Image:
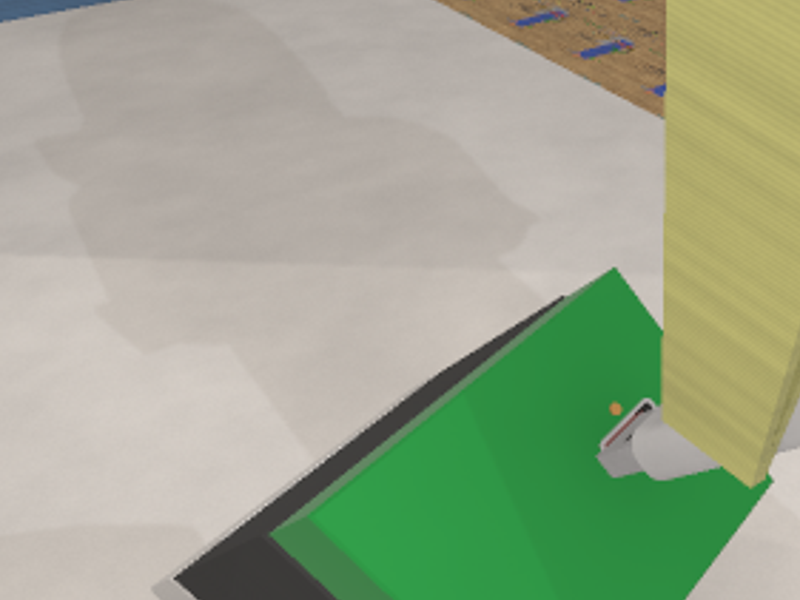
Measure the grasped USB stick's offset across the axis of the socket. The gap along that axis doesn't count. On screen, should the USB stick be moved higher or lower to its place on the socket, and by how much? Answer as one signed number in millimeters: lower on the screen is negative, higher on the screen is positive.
+1 mm
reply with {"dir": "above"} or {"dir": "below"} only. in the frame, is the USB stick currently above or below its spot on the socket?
{"dir": "below"}
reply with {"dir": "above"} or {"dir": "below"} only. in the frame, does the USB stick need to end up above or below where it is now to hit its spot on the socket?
{"dir": "above"}
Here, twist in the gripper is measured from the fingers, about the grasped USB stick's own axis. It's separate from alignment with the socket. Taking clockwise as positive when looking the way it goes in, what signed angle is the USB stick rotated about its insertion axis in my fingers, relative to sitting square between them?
-14°
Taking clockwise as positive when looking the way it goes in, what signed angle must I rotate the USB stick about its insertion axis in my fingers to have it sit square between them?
14°
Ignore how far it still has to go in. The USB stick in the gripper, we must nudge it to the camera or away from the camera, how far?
Away from the camera, 4 mm.
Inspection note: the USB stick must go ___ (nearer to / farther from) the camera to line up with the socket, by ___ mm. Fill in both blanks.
Farther from, 4 mm
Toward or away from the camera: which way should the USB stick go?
Away from the camera
